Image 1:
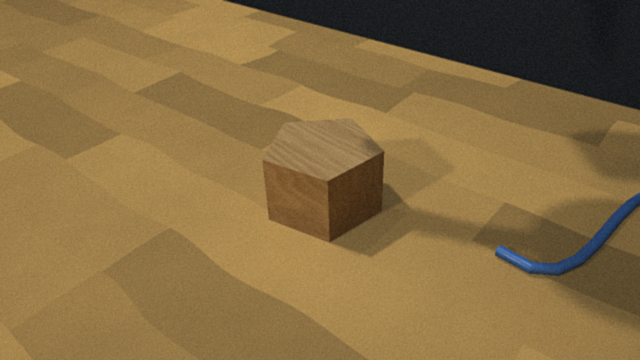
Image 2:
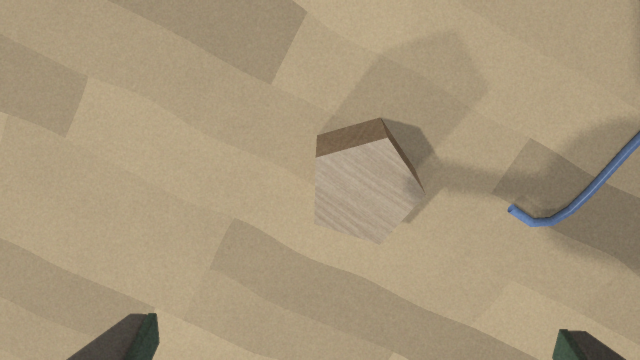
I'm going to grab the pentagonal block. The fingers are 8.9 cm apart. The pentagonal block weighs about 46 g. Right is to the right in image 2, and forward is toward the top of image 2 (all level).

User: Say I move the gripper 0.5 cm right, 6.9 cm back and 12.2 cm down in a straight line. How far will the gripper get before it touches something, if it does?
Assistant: All the way
